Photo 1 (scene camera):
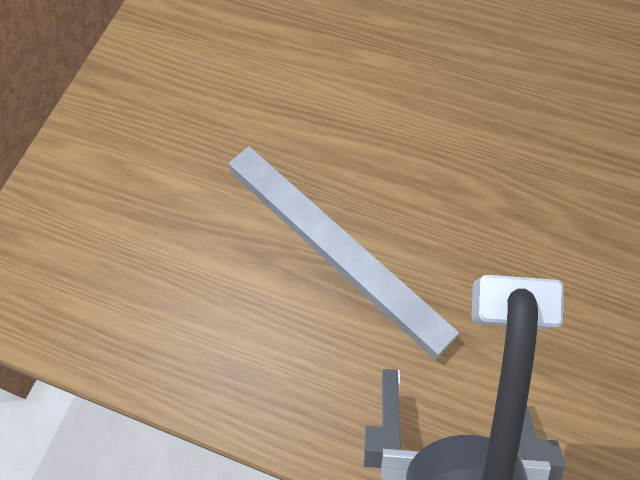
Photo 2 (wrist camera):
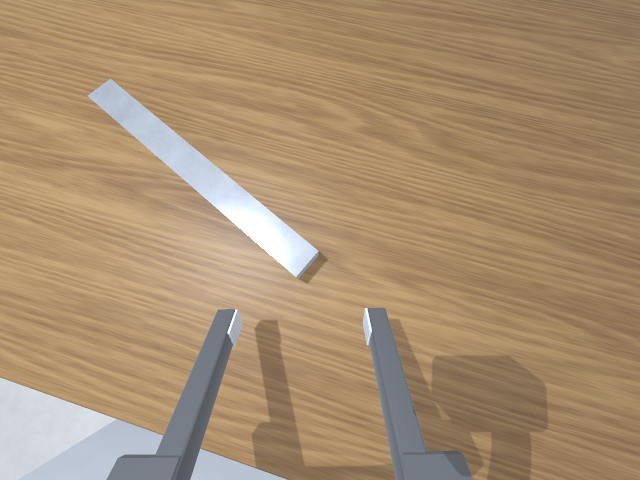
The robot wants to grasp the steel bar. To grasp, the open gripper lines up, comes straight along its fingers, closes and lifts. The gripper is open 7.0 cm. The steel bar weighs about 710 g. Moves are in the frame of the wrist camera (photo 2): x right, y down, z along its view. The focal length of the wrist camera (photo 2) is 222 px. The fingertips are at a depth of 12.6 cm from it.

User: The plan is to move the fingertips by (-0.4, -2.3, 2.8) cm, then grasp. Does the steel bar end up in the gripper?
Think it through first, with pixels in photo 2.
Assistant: Open fingertips: (249, 269) and (350, 268)
Their height above the table: 1.3 cm
Way in: clear.
The fingers overlap it by 0.6 cm from their tips.
They meet a corner or a slope.
That's too steep for friction to hold.
Answer: No.

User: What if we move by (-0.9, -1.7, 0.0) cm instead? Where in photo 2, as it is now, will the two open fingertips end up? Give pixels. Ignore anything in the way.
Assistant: (224, 287) and (347, 285)
